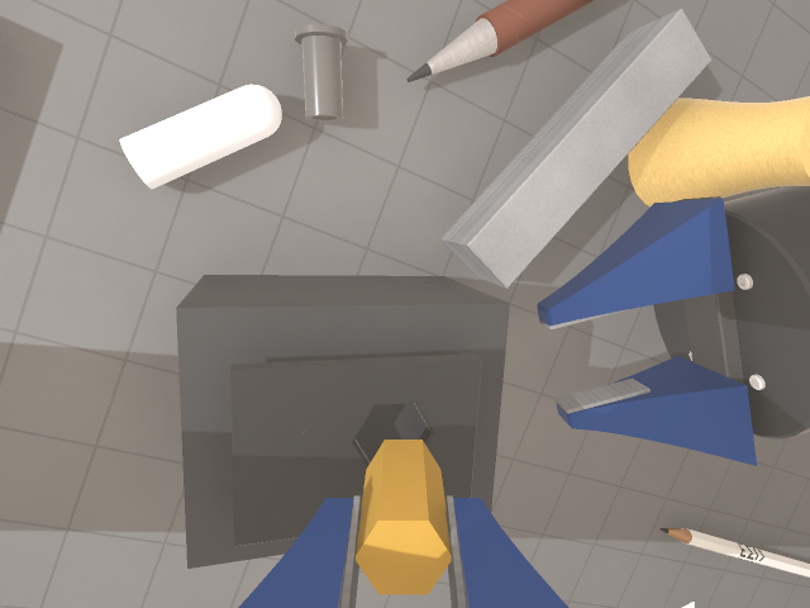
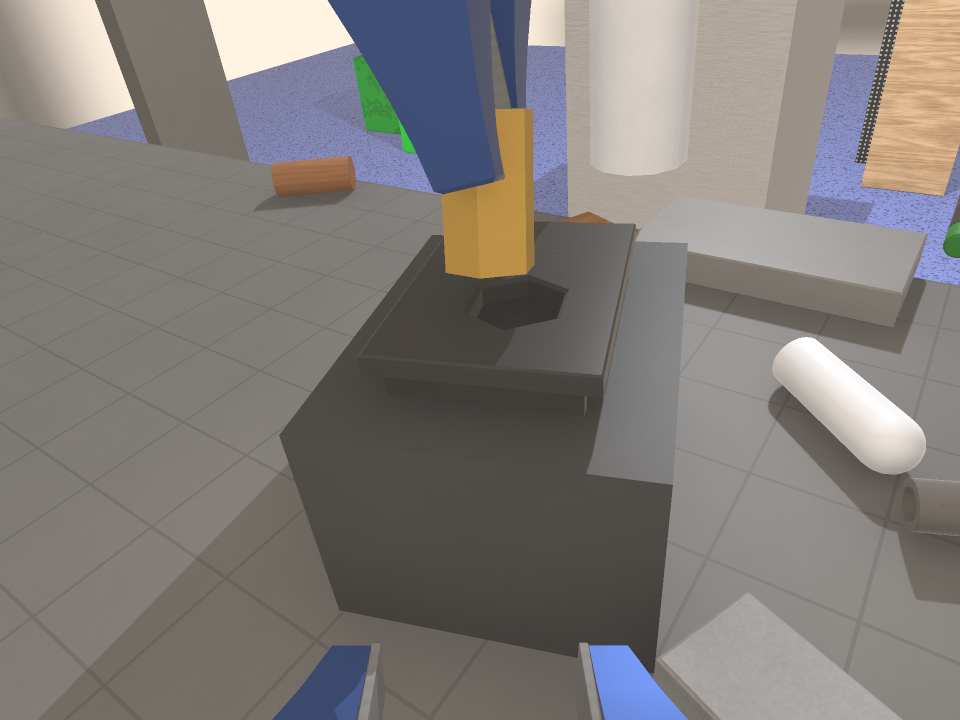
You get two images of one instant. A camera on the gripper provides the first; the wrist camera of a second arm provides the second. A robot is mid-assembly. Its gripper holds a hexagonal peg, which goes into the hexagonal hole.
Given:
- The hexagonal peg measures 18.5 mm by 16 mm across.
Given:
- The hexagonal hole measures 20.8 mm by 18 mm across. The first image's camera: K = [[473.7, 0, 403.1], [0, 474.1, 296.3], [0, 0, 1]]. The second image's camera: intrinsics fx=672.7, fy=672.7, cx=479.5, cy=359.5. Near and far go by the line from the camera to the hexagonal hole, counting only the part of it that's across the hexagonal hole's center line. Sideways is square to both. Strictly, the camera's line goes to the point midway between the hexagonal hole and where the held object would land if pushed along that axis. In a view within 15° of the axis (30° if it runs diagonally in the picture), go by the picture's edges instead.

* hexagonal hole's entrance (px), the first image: (394, 437)
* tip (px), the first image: (403, 469)
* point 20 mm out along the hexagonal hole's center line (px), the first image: (417, 480)
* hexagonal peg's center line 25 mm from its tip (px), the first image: (403, 541)
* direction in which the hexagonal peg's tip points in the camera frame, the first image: [0.00, -0.20, 0.98]
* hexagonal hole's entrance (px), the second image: (517, 300)
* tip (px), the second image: (490, 268)
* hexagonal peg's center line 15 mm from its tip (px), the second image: (488, 191)
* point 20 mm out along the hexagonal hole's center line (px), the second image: (510, 207)
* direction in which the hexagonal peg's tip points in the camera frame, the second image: [0.03, 0.94, 0.33]
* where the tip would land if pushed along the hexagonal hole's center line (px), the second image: (493, 300)
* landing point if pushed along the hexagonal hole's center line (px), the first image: (395, 454)
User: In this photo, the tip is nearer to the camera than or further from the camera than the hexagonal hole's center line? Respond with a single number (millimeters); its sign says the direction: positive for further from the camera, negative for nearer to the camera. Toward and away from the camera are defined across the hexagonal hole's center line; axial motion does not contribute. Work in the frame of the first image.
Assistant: +4.5
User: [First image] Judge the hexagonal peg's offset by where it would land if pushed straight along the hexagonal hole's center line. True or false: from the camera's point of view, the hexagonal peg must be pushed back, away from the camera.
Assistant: False
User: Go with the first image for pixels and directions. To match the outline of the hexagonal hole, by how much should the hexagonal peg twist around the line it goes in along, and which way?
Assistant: Clockwise, 2.8°.
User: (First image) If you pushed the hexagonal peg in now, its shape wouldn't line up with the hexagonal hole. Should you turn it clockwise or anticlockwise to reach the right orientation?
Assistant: Turn it clockwise.
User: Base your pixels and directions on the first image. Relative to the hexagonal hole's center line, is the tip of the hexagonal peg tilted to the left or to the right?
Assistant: right
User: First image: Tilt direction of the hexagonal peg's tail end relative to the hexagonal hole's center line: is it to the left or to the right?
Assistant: left
